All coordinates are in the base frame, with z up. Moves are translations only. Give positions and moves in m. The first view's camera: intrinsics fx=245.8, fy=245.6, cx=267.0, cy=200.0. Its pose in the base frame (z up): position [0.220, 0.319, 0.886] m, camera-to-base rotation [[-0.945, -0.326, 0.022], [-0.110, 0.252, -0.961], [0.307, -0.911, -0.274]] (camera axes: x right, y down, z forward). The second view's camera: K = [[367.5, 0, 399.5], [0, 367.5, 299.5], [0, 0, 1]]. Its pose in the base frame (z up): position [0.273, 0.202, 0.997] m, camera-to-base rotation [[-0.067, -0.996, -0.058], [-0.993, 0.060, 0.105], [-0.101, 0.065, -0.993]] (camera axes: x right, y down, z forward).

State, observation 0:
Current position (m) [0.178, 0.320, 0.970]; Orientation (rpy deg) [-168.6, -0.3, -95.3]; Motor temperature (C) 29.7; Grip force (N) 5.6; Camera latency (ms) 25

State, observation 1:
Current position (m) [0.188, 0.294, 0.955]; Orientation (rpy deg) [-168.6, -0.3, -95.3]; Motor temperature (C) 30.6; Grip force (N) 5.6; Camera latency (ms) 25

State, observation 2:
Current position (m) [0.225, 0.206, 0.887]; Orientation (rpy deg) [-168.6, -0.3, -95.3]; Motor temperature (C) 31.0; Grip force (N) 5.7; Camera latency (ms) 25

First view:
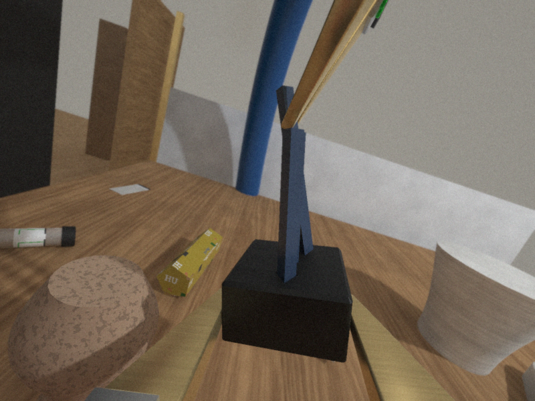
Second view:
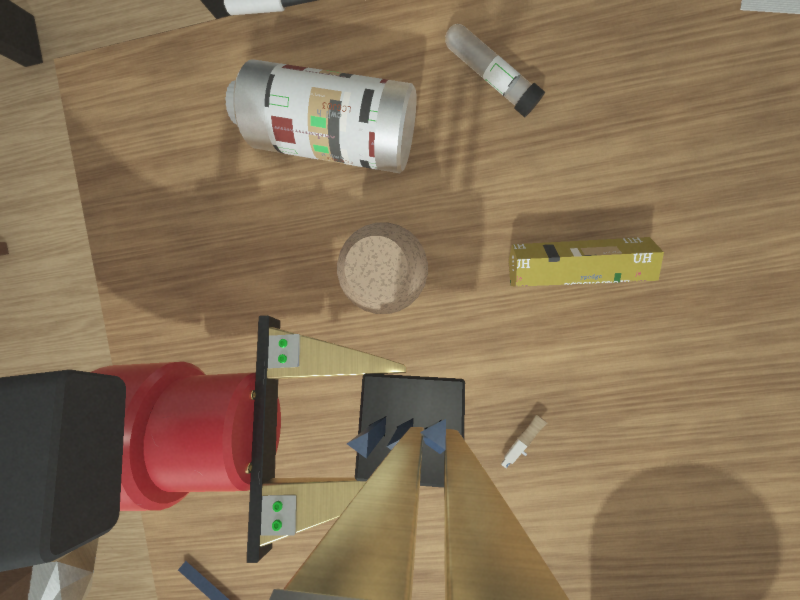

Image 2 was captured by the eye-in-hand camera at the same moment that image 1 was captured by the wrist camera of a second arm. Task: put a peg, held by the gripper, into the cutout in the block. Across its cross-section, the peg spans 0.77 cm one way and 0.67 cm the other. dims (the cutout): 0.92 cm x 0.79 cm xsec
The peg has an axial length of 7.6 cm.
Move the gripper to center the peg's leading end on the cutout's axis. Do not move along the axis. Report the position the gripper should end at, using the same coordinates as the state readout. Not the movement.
[0.231, 0.206, 0.885]
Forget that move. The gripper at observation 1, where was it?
[0.188, 0.294, 0.955]
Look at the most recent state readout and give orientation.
[-168.6, -0.3, -95.3]
